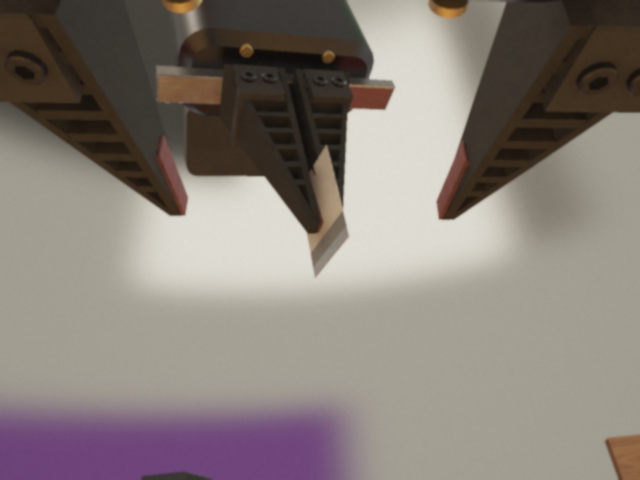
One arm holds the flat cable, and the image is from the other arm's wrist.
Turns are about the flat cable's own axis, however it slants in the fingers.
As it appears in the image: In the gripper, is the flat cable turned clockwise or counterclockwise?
Clockwise

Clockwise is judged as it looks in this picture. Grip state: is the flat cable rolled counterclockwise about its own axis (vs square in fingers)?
No

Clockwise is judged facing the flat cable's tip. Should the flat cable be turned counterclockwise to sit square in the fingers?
Yes

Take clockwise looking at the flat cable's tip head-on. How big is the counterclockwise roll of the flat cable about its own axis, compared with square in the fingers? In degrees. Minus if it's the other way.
-12
